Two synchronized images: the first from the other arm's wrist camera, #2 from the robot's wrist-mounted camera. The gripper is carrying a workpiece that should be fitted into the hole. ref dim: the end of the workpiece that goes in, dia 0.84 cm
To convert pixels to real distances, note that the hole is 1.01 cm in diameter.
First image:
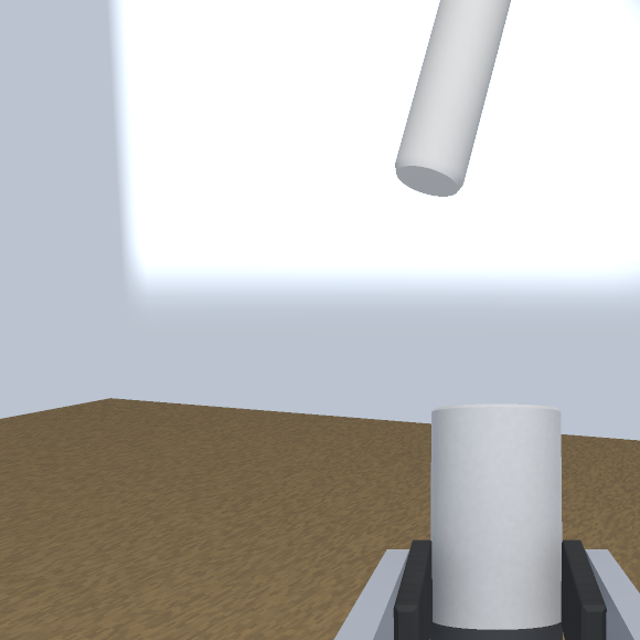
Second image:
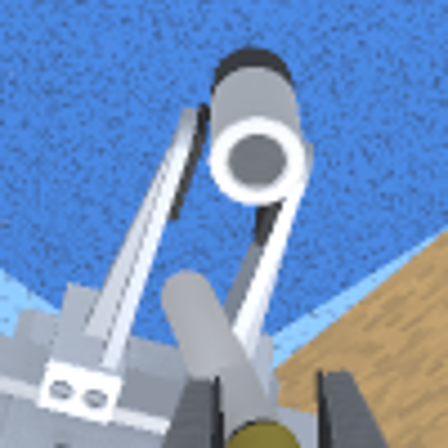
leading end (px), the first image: (427, 181)
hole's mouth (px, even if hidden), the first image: (496, 409)
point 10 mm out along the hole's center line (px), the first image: (496, 334)
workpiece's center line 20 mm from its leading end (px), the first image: (467, 32)
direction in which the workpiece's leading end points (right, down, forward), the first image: [-0.23, 0.96, -0.18]
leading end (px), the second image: (184, 291)
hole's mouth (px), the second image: (257, 162)
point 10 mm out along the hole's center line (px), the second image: (259, 186)
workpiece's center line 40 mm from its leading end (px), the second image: (252, 437)
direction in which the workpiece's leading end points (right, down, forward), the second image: [-0.25, -0.39, 0.89]
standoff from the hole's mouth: 25.7 mm
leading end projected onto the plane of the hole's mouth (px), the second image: (189, 219)
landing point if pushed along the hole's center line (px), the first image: (425, 399)
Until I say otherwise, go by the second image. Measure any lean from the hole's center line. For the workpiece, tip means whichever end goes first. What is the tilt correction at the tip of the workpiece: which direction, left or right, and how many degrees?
Right, 14°
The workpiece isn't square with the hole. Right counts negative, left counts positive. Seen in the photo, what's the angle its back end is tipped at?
-14°
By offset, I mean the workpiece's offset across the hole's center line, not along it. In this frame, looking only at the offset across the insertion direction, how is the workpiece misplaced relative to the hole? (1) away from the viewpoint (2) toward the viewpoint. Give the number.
1
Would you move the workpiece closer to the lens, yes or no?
Yes
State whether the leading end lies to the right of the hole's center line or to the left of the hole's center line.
left
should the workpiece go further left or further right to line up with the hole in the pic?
further right
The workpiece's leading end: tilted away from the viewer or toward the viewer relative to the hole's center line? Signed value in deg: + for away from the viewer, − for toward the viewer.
1
